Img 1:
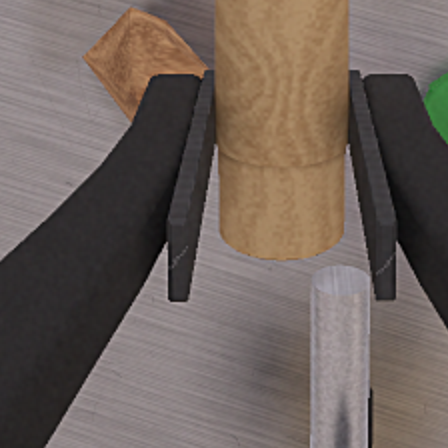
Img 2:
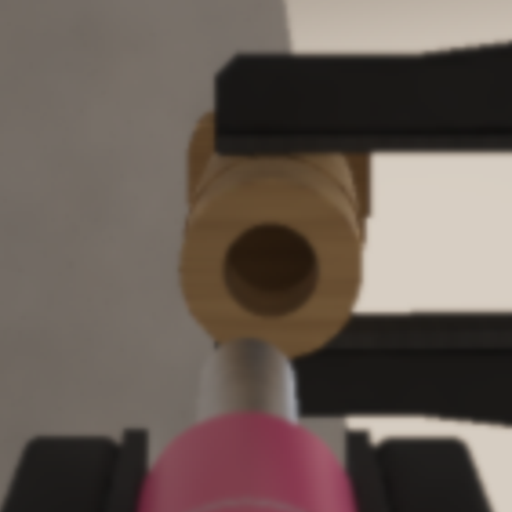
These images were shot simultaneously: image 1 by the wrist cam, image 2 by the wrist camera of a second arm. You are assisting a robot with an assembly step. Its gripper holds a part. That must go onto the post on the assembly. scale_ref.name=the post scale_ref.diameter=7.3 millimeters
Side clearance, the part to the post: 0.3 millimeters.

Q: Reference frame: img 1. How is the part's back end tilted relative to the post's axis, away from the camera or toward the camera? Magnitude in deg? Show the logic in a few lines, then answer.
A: Leading end at (281,229)
20 mm back along its center line: (282,70)
If it were straight, that would be at (281,69)
The difference has a component of 1.6 px toward the camera
At about 2.7 px/mm, that's 1.6 / 2.7 = 0.6 mm
Its back end leans asin(0.6 / 20) = 2° that way, so its leading end points away from the camera
Final answer: 2° toward
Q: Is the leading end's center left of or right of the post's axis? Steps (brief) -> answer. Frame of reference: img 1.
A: Leading end at (281,229), post at (340,279)
Gap along the axis ≈ 7.6 mm
Pushed straight on, it lands at (281,288)
Its miss has a component of 59.1 px left
Scale that way ≈ 8.19 px/mm
Offset = 59.1 / 8.19 = 7.2 mm
Final answer: left
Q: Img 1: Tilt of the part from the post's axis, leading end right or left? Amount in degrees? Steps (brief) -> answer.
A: Leading end at (281,229)
20 mm back along its center line: (282,70)
If it were straight, that would be at (281,69)
The difference has a component of 0.4 px right
At about 8.57 px/mm, that's 0.4 / 8.57 = 0.0 mm
Its back end leans asin(0.0 / 20) = 0° that way
Final answer: 0°
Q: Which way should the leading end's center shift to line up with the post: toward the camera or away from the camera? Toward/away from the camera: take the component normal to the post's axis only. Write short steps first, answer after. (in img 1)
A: Img 1: leading end at (281,229), post at (340,279)
Img 2: leading end at (270,270), post at (246,382)
Let g be the gap along the axis, d the offset away from img 1's camera, and s the offset to the right in img 1
s ≈ -7.2 mm
In img 1 it looks 5.5 mm out along the axis: 0.88 g + 0.48 d + 0.01 s = 5.5
In img 2 it looks 1.9 mm across the axis (right is positive): -1.0 d + 0.03 s = 1.9
Solving: g = 7.5 mm, d = -2.1 mm
Final answer: away
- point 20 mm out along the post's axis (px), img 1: (342,125)
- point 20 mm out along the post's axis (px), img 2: (246,322)
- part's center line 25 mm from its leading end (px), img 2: (275,215)
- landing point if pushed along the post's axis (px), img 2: (272,291)
